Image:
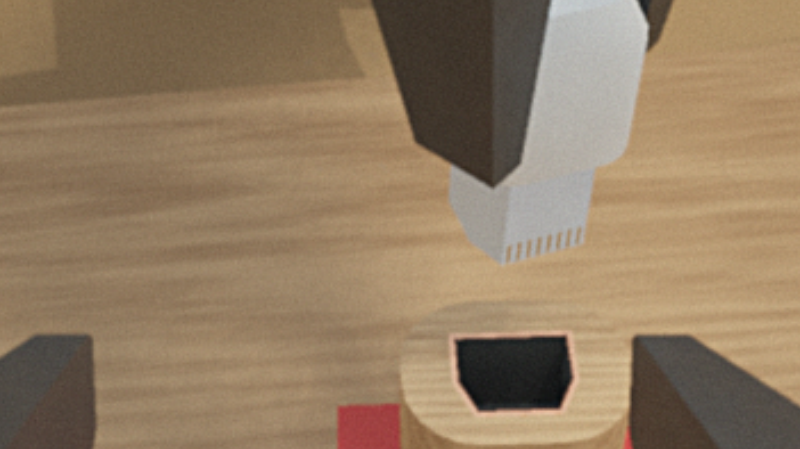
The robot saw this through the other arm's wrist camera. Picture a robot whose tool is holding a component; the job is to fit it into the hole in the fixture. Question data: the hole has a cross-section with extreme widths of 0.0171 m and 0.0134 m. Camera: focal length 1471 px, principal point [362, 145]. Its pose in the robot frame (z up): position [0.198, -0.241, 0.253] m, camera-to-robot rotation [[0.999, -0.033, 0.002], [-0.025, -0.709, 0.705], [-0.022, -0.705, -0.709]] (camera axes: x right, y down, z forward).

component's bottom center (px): [522, 221]
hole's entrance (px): [514, 373]
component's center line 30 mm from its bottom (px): [543, 54]
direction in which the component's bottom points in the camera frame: [0.00, 0.70, 0.72]
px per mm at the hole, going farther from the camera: 5.6
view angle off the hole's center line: 36 degrees

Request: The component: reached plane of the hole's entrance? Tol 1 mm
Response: no
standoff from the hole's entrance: 29.6 mm
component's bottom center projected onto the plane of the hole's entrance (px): [511, 354]

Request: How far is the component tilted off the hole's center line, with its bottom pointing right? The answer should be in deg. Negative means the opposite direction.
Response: -1

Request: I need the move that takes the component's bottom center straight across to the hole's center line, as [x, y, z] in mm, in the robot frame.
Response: [0.1, -3.4, 0.0]

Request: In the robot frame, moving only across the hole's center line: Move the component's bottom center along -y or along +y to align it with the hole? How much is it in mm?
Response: -y, 3.4 mm

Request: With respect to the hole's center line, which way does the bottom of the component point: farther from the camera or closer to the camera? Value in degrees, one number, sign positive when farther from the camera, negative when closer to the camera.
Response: 0

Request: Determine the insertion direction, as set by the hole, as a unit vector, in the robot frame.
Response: [0.00, 0.00, -1.00]

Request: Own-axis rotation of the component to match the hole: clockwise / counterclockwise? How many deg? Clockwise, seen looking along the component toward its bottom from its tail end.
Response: clockwise, 17 degrees

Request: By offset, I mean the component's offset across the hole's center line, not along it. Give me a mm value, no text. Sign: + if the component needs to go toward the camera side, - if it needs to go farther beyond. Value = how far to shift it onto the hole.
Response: 3.3
